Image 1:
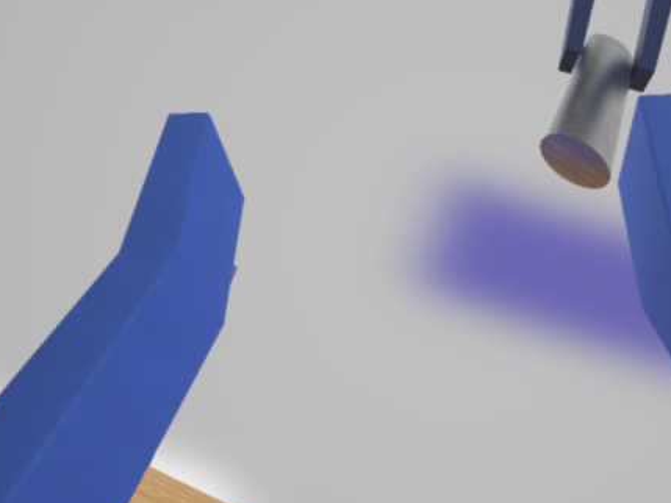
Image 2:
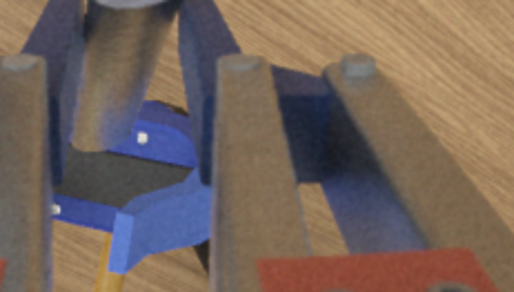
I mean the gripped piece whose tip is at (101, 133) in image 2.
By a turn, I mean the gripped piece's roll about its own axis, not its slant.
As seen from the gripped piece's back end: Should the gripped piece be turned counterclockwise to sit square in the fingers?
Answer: no
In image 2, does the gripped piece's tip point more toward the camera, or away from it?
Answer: away
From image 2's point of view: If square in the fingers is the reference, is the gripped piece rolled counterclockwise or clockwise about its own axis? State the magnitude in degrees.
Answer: counterclockwise, 18°
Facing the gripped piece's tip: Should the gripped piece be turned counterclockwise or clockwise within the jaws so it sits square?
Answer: counterclockwise
